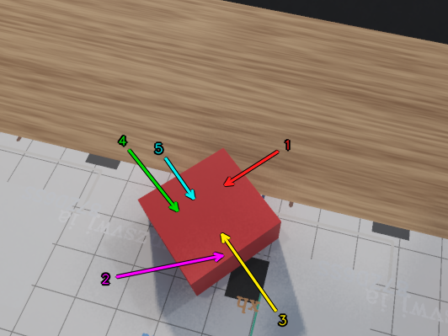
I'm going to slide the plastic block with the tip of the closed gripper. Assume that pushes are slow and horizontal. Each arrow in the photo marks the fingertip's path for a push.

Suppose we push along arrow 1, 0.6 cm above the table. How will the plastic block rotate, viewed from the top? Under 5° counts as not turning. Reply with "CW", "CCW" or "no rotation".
CCW
